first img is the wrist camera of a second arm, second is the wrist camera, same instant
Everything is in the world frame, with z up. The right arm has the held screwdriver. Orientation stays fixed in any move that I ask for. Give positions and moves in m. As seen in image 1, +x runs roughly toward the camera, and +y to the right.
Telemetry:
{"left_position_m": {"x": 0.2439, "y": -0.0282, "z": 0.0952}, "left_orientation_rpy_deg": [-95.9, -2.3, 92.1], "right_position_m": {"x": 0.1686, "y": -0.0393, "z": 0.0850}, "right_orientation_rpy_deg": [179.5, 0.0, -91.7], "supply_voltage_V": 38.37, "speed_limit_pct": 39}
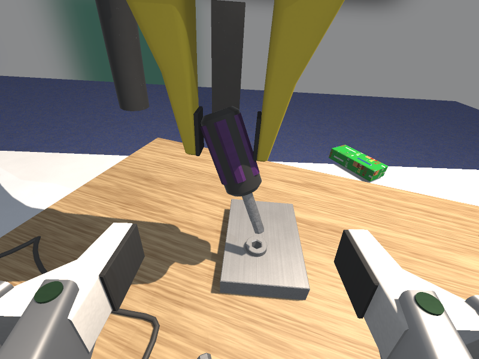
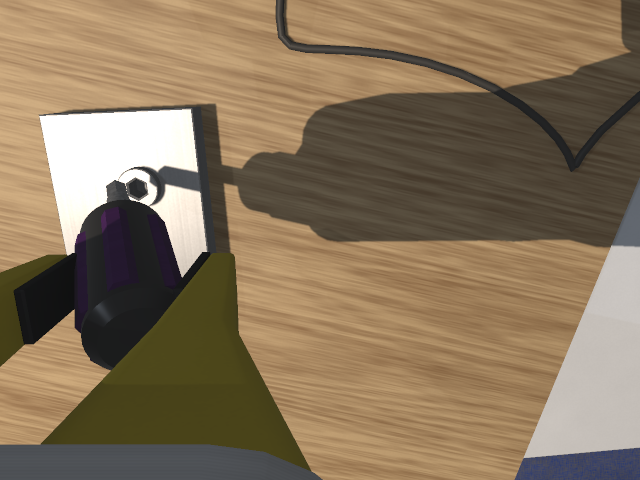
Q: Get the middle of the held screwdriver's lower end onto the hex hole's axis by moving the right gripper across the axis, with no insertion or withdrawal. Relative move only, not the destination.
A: {"x": -0.0035, "y": -0.0004, "z": 0.0000}
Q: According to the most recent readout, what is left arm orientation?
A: [-95.9, -2.3, 92.1]
